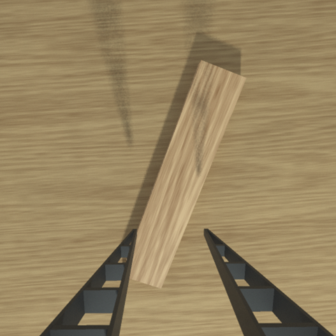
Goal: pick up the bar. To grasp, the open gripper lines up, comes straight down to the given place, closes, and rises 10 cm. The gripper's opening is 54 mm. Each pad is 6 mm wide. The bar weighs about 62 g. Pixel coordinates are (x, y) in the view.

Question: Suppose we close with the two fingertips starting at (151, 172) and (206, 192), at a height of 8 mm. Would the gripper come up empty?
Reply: No.
